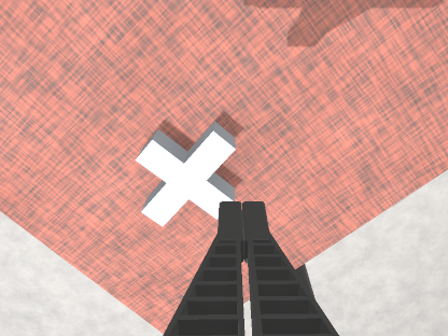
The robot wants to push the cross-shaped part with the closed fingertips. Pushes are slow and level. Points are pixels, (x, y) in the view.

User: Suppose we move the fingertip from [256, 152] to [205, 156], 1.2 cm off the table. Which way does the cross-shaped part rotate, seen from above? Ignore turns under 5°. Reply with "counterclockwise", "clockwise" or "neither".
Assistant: counterclockwise

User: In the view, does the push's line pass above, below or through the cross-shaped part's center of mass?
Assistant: Above it

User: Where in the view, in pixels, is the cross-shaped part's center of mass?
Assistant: [188, 174]

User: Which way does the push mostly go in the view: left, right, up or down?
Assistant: left
